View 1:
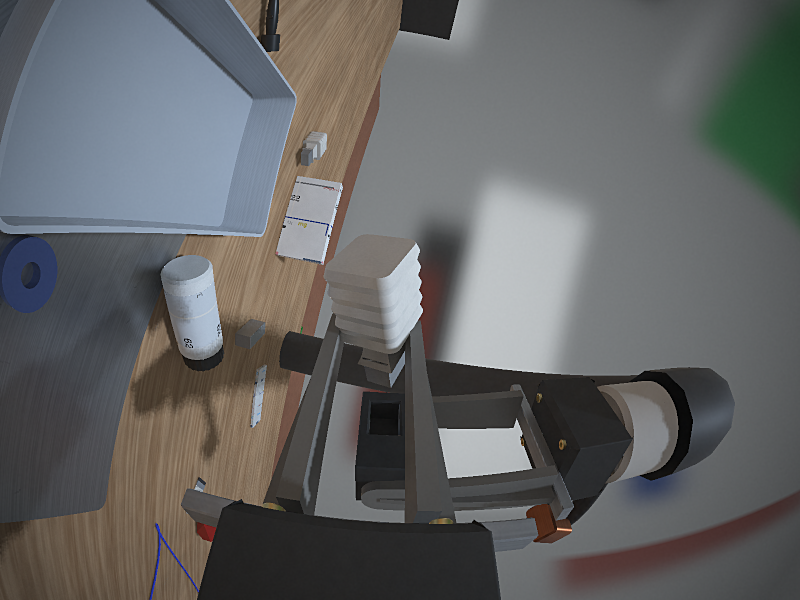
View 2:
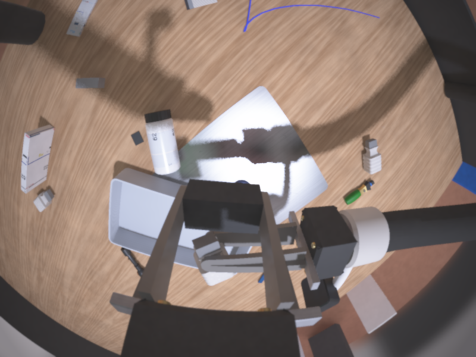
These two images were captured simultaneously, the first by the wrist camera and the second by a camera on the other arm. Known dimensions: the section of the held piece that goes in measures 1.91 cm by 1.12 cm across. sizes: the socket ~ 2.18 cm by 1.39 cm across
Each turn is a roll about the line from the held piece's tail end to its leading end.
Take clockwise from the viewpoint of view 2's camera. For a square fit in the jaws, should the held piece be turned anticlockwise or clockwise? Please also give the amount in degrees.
23.0° clockwise

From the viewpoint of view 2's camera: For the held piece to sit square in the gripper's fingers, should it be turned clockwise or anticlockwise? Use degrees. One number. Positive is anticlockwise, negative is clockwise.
-23.0

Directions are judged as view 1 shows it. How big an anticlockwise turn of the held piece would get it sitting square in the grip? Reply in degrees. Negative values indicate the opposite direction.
23.0

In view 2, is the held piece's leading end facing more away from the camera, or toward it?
toward

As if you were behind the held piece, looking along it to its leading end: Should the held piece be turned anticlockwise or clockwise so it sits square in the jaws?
anticlockwise
